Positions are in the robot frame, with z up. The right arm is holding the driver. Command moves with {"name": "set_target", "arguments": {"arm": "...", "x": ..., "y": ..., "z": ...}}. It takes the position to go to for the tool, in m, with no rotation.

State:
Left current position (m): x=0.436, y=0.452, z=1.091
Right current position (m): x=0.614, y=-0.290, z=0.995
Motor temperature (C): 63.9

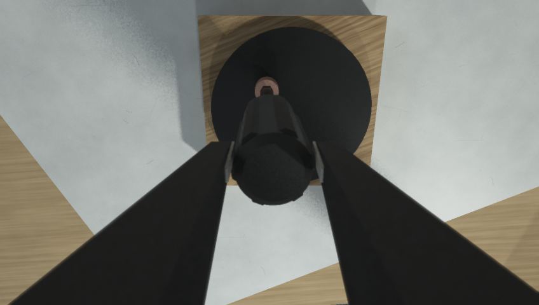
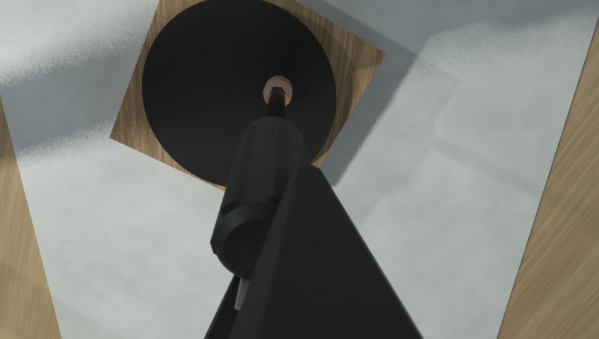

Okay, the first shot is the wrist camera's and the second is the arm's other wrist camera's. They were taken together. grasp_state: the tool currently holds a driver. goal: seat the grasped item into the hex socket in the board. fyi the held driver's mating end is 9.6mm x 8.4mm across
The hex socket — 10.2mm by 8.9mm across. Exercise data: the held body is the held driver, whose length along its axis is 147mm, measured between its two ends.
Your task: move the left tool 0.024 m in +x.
{"name": "set_target", "arguments": {"arm": "left", "x": 0.460, "y": 0.452, "z": 1.091}}
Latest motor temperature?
63.9 C
